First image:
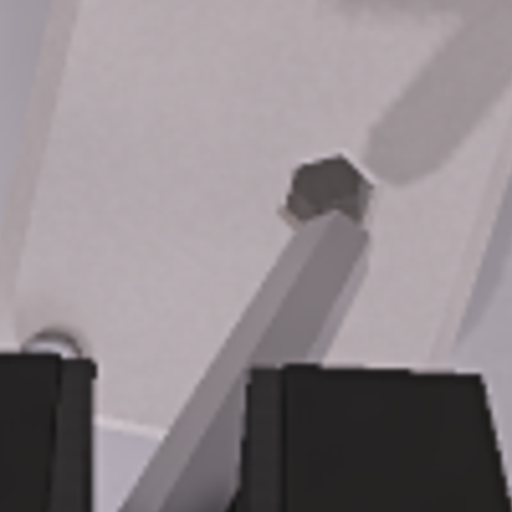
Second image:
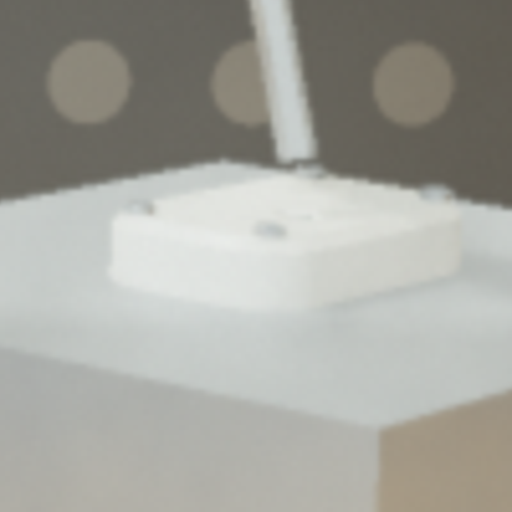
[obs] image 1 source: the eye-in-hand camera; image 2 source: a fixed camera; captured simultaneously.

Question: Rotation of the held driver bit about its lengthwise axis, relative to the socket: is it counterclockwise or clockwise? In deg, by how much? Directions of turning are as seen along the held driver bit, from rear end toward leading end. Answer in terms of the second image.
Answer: Counterclockwise, 11°

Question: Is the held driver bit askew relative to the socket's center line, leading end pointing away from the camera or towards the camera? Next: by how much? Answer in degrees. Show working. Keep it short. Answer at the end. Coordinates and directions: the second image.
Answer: If it were straight, the held driver bit would be seen about 81° from end-on
It's seen about 88° from end-on
Its rear end leans 88 - 81 = 7° away from the camera, so its leading end points towards the camera
=> Towards, 7°

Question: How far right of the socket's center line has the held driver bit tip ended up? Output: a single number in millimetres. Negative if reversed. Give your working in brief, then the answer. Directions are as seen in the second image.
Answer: Leading end at (297, 158), socket at (296, 214)
Gap along the axis ≈ 8.2 mm
Pushed straight in, it lands at (295, 214)
Its miss has a component of 0.4 px left
Scale that way ≈ 6.96 px/mm
Offset = 0.4 / 6.96 = 0.1 mm
=> -0.1

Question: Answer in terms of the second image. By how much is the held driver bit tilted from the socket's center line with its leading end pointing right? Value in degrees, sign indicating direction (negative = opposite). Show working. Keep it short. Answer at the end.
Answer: Leading end at (297, 158)
20 mm back along its center line: (273, 21)
If it were straight, that would be at (302, 20)
The difference has a component of 29.6 px left
At about 6.94 px/mm, that's 29.6 / 6.94 = 4.3 mm
Its rear end leans asin(4.3 / 20) = 12° that way, so its leading end points right
=> 12
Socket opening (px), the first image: (329, 199)
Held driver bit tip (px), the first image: (334, 247)
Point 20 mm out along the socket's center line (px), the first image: (345, 322)
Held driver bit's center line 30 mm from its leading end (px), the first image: (223, 442)
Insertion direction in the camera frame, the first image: [-0.04, -0.56, 0.83]
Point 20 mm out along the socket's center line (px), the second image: (301, 76)
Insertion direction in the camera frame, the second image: [-0.03, 1.00, 0.01]
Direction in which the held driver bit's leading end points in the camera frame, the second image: [0.16, 0.98, -0.15]
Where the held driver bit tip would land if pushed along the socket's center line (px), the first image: (329, 200)

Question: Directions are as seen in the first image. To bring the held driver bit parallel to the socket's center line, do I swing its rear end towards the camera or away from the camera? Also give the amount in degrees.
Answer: Away, 5°

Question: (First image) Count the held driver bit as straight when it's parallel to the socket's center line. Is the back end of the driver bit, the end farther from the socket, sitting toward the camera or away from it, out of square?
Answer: Toward the camera
